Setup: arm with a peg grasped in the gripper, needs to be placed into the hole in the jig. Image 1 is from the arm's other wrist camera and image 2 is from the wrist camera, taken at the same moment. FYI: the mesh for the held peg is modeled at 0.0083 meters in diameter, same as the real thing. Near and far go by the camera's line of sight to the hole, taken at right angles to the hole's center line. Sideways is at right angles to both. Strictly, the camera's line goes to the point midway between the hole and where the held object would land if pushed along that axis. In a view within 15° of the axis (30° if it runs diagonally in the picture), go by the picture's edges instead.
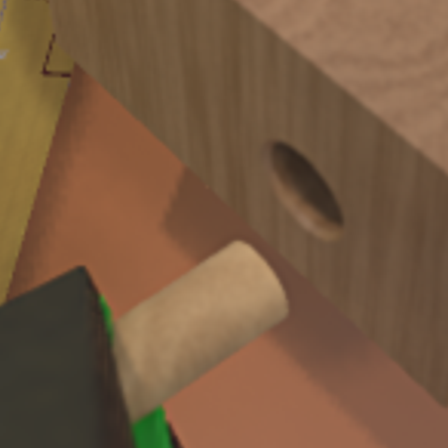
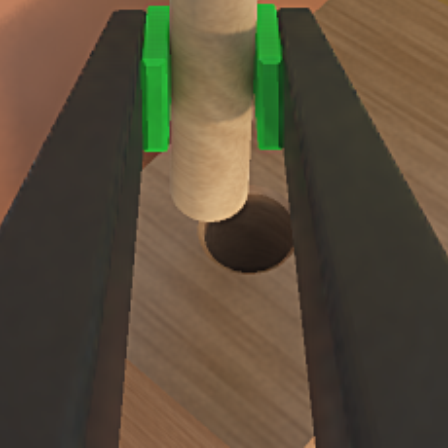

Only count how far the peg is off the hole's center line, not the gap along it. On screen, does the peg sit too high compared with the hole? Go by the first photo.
No

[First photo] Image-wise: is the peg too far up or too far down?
Too far down

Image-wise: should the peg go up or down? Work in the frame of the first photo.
Up

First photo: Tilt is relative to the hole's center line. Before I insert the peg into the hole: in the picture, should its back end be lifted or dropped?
Dropped

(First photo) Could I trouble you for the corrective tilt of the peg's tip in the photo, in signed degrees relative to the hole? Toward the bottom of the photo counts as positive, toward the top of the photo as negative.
-3°

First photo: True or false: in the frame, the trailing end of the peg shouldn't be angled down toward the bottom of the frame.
False
